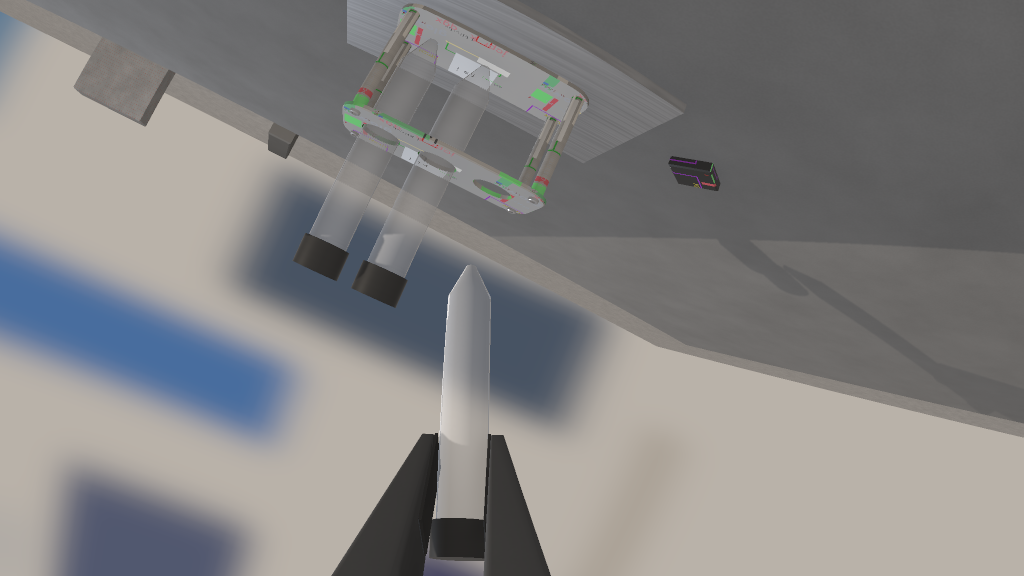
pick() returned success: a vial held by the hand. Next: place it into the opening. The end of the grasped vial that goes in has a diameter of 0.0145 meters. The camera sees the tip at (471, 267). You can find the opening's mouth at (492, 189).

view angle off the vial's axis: 54.1°
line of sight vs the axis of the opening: 74.5°
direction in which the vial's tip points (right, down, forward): [0.00, -0.83, 0.56]
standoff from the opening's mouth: 3.04 cm
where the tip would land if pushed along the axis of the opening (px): (505, 191)
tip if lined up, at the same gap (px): (458, 263)
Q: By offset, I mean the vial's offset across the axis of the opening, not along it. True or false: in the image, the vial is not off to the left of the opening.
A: True
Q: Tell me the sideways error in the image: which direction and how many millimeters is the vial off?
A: Right, 4.8 mm
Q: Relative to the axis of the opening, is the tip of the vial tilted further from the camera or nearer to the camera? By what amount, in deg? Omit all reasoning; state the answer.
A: 31.2° further
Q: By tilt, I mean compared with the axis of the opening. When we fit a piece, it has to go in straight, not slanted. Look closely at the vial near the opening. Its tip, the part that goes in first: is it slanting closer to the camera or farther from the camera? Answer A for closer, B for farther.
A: B
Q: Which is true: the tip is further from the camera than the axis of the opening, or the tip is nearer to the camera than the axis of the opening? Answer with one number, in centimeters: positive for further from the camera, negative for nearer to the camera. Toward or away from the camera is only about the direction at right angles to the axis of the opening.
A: -0.49
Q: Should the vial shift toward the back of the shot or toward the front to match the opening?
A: Toward the back
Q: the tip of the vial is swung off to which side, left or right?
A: left
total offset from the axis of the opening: 0.68 cm
